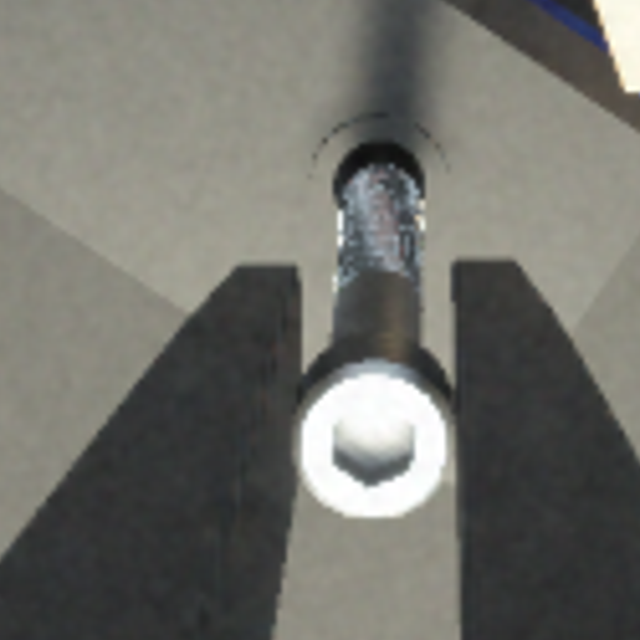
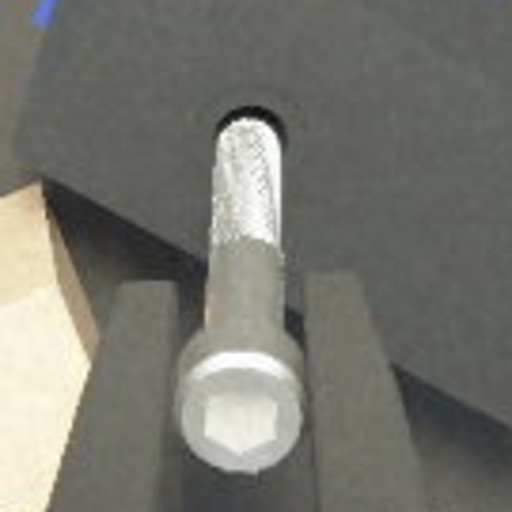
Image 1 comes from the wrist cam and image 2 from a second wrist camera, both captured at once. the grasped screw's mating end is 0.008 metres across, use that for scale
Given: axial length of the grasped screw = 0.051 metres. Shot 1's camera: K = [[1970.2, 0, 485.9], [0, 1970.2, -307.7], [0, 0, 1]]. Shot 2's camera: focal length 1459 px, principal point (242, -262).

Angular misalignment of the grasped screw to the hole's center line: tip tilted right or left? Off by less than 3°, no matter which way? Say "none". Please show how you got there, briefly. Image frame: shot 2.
Tip at (248, 147)
50 mm back along its center line: (241, 412)
If it were straight, that would be at (247, 444)
The difference has a component of 5.9 px left
At about 11.01 px/mm, that's 5.9 / 11.01 = 0.5 mm
Its tail end leans asin(0.5 / 50) = 1° that way, so its tip points right
=> none

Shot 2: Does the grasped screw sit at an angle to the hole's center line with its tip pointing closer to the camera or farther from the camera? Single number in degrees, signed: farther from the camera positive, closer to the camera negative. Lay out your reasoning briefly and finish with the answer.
If it were straight, the grasped screw would be seen about 31° from end-on
It's seen about 28° from end-on
Its tail end leans 31 - 28 = 3° closer to the camera, so its tip points farther from the camera
=> 3

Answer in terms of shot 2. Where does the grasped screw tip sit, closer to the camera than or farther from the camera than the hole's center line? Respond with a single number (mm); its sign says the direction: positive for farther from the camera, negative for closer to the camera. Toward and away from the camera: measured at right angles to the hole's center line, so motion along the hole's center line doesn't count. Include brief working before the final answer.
Shot 2: tip at (248, 147), hole at (251, 139)
Shot 1: tip at (381, 200), hole at (379, 185)
Let g be the gap along the axis, d the offset away from shot 2's camera, and s the offset to the right in shot 2
s ≈ -0.4 mm
In shot 2 it looks 0.9 mm out along the axis: 0.52 g + 0.86 d = 0.9
In shot 1 it looks 1.4 mm out along the axis: 0.28 g - 0.96 d + 0.03 s = 1.4
Solving: g = 2.8 mm, d = -0.7 mm
=> -0.7

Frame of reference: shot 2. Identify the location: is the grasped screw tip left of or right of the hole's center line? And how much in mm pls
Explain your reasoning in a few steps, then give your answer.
Tip at (248, 147), hole at (251, 139)
Gap along the axis ≈ 2.9 mm
Pushed straight in, it lands at (248, 134)
Its miss has a component of 2.8 px left
Scale that way ≈ 7.94 px/mm
Offset = 2.8 / 7.94 = 0.4 mm
=> left, 0.4 mm
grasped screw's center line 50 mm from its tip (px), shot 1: (373, 440)
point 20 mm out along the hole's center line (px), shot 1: (374, 248)
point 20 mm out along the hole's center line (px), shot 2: (251, 234)
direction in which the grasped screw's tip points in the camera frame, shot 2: [0.02, -0.21, 0.98]
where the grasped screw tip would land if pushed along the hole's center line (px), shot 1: (382, 192)

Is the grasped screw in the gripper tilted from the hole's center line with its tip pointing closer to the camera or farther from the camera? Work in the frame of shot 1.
closer

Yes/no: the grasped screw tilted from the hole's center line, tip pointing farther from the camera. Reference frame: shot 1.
no
